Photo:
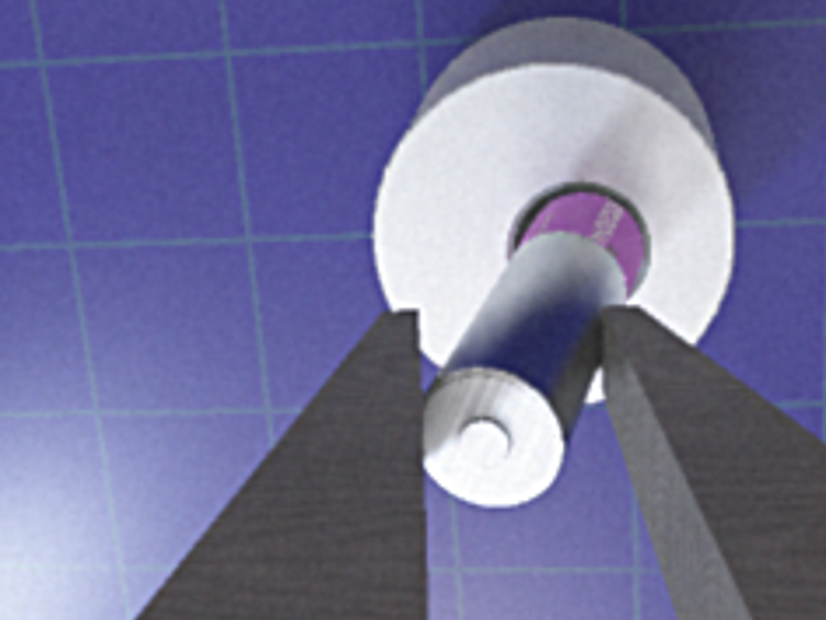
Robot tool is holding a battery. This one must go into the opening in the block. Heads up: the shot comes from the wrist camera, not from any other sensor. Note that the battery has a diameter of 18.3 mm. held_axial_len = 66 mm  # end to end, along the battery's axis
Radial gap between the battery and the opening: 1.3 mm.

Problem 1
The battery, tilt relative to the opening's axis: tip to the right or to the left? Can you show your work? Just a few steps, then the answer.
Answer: Tip at [586, 247]
50 mm back along its center line: [515, 384]
If it were straight, that would be at [581, 368]
The difference has a component of 65.8 px to the left
At about 7.92 px/mm, that's 65.8 / 7.92 = 8.3 mm
Its tail end leans asin(8.3 / 50) = 10° that way, so its tip points to the right
So: Right

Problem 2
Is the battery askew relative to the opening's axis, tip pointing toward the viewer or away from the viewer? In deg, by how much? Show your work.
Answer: Tip at [586, 247]
50 mm back along its center line: [515, 384]
If it were straight, that would be at [581, 368]
The difference has a component of 21.6 px away from the viewer
At about 7.26 px/mm, that's 21.6 / 7.26 = 3.0 mm
Its tail end leans asin(3.0 / 50) = 3° that way, so its tip points toward the viewer
So: 3 degrees toward

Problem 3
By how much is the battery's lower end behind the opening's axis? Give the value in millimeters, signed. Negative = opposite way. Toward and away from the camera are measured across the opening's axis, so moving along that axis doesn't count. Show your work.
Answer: Tip at [586, 247], opening at [578, 251]
Gap along the axis ≈ 1.6 mm
Pushed straight in, it lands at [586, 244]
Its miss has a component of 7.5 px toward the viewer
Scale that way ≈ 5.95 px/mm
Offset = 7.5 / 5.95 = 1.3 mm
So: -1.3

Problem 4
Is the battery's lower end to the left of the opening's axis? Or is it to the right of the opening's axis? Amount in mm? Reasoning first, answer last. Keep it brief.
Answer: Tip at [586, 247], opening at [578, 251]
Gap along the axis ≈ 1.6 mm
Pushed straight in, it lands at [586, 244]
Its miss has a component of 7.7 px to the right
Scale that way ≈ 6.3 px/mm
Offset = 7.7 / 6.3 = 1.2 mm
So: 1.2 mm right
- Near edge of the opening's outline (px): [581, 188]
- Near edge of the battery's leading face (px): [588, 192]
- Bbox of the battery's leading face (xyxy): [529, 192, 643, 300]
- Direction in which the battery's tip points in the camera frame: [0.30, -0.37, 0.88]
